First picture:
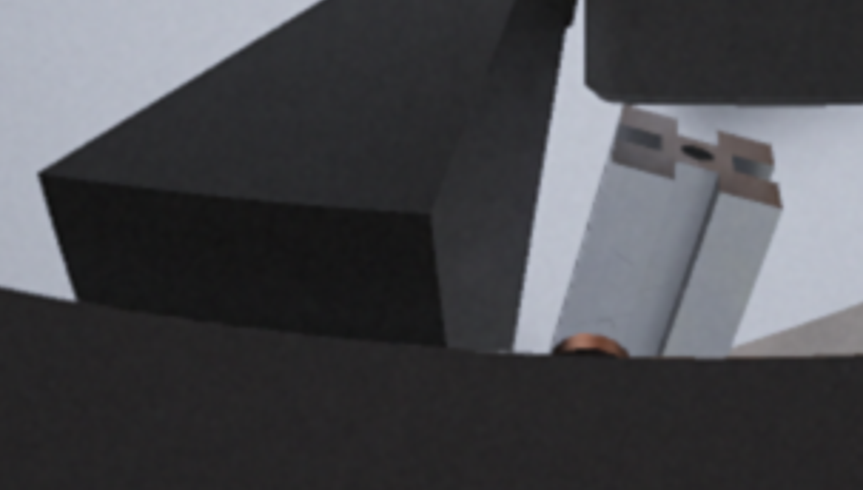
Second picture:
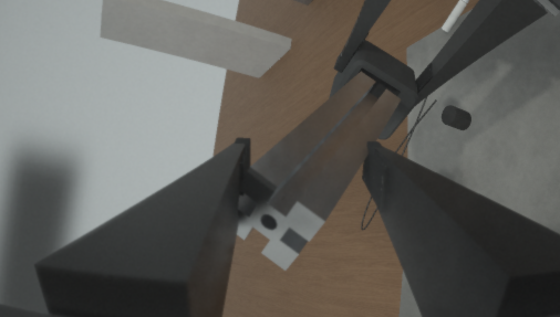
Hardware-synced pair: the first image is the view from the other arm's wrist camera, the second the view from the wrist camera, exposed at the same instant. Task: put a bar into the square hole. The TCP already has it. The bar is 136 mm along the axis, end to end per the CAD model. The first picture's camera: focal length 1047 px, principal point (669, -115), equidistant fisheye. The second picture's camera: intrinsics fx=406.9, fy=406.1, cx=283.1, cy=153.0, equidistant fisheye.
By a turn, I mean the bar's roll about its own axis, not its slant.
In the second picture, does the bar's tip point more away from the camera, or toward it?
Away

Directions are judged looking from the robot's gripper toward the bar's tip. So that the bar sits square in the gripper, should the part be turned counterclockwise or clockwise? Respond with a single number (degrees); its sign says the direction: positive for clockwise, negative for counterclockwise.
-26

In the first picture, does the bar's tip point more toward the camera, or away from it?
Toward
